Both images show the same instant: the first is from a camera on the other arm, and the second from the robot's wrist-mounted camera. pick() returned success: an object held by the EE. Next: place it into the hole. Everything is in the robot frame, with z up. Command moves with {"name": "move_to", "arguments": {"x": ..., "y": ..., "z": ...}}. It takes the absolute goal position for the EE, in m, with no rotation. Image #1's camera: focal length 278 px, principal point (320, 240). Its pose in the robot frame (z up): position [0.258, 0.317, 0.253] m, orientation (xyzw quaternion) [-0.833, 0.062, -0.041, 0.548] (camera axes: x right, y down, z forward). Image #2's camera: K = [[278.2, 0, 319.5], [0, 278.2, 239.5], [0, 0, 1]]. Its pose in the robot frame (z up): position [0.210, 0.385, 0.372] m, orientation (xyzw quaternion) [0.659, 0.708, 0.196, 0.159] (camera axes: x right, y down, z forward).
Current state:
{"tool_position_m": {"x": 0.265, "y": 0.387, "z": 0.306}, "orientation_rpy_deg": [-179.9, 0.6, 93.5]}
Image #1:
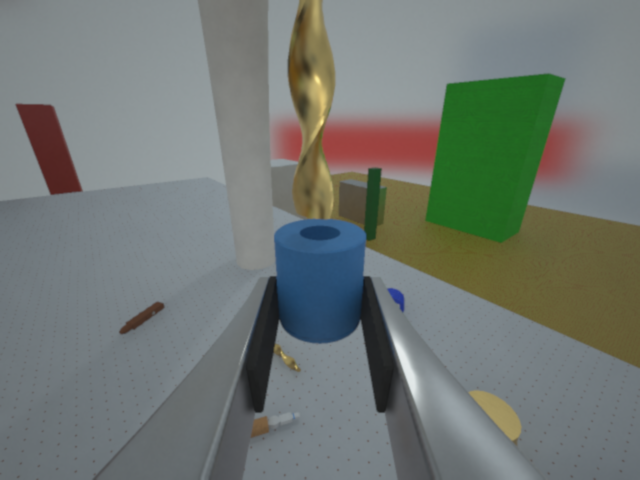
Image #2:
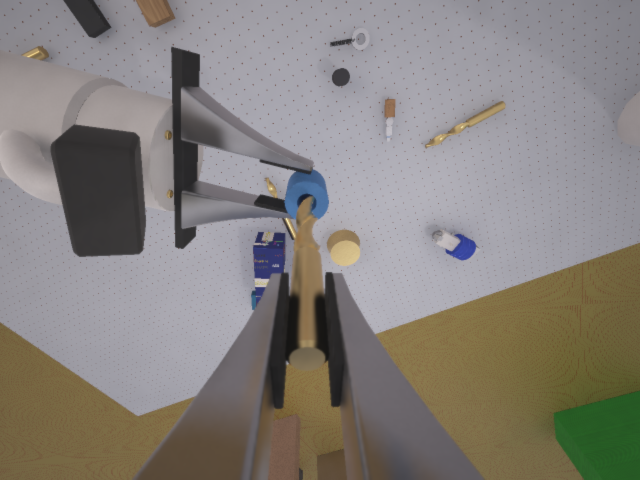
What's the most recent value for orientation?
[-179.9, 0.6, 93.5]

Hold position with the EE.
{"name": "move_to", "arguments": {"x": 0.265, "y": 0.387, "z": 0.306}}

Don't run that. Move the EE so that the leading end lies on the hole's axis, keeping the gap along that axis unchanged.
{"name": "move_to", "arguments": {"x": 0.267, "y": 0.387, "z": 0.306}}
